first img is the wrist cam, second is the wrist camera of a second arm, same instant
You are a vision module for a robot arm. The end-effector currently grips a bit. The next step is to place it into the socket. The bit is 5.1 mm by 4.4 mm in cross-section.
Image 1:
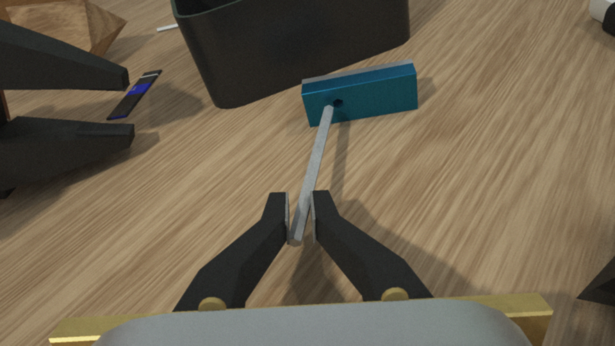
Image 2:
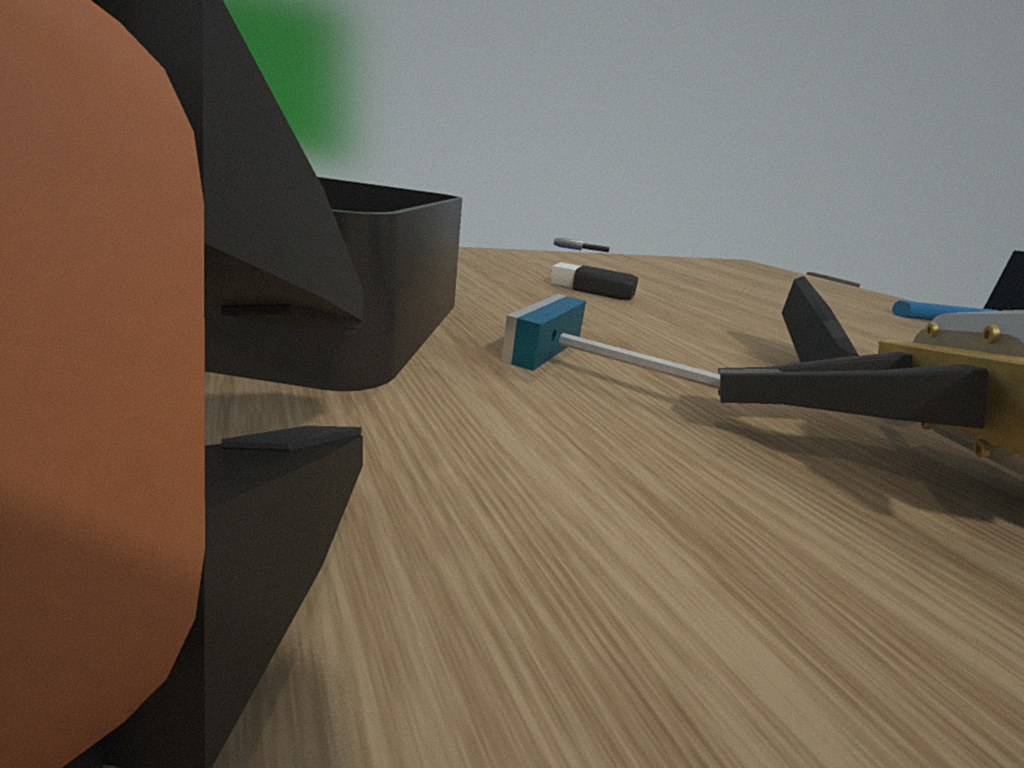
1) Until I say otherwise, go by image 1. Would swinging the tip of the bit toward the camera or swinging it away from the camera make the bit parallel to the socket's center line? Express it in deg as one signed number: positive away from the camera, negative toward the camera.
-1
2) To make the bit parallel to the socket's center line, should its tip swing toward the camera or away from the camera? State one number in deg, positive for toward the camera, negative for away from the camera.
1
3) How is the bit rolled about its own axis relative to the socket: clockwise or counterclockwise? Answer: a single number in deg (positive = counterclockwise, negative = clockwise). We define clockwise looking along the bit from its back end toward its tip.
-12
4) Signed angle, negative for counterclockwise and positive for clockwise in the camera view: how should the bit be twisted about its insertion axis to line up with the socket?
-12°
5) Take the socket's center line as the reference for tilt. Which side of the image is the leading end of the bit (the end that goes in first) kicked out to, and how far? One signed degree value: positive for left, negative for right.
-8°
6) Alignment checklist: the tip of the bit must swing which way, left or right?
left
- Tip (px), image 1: (329, 109)
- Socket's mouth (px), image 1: (338, 103)
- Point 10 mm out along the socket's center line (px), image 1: (338, 114)
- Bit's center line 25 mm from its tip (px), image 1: (321, 138)
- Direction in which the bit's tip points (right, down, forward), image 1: [0.18, -0.64, 0.74]
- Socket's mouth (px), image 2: (553, 335)
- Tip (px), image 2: (561, 338)
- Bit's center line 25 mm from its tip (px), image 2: (617, 354)
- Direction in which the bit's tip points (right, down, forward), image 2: [-0.82, -0.29, 0.50]
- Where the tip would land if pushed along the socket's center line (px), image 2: (550, 335)
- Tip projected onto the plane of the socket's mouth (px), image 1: (329, 103)
